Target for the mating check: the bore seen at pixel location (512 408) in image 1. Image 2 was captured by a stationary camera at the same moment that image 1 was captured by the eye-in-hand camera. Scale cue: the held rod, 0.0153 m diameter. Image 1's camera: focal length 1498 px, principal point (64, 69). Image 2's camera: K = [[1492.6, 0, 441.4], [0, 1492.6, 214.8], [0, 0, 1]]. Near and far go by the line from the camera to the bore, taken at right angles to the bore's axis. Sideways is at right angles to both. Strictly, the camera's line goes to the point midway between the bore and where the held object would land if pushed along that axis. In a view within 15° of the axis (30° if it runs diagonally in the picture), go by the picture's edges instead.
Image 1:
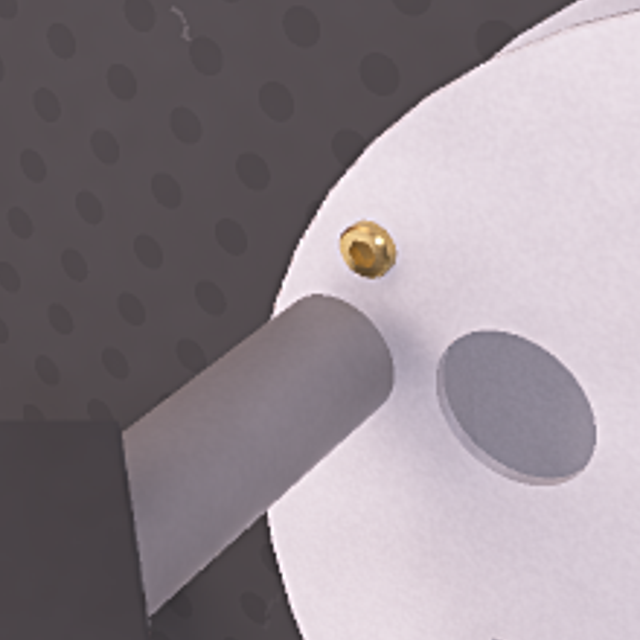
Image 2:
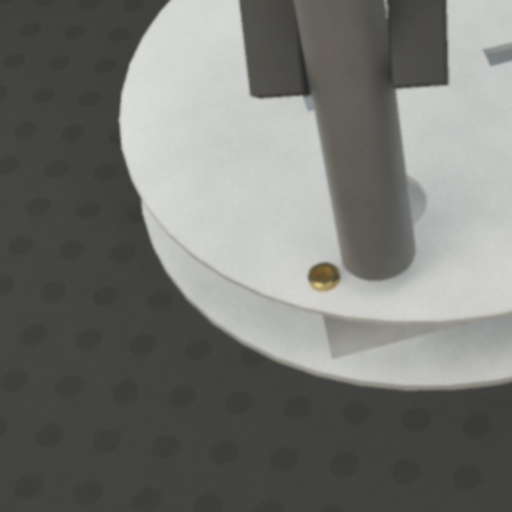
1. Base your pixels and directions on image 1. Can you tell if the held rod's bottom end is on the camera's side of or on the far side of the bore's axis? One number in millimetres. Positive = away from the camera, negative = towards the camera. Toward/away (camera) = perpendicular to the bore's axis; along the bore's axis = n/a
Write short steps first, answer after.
Image 1: tip at (336, 354), bore at (512, 408)
Image 2: tip at (378, 252), bore at (382, 203)
Let g be the gap along the axis, d the offset away from image 1's camera, and s the offset downward in image 1
s ≈ -17.3 mm
In image 1 it looks 9.5 mm out along the axis: 0.66 g + 0.75 d + 0.05 s = 9.5
In image 2 it looks -9.6 mm out along the axis: 0.69 g - 0.39 d + 0.61 s = -9.6
Solving: g = 6.1 mm, d = 8.4 mm
=> 8.4
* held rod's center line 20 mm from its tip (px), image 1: (235, 438)
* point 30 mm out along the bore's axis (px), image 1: (371, 553)
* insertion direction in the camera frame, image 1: [0.67, -0.32, 0.67]
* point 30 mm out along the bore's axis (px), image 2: (367, 99)
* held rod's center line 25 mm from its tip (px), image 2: (364, 164)
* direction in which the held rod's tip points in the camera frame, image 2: [0.07, 0.68, 0.73]
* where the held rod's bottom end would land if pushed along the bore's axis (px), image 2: (381, 272)
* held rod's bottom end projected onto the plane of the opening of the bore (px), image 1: (364, 331)
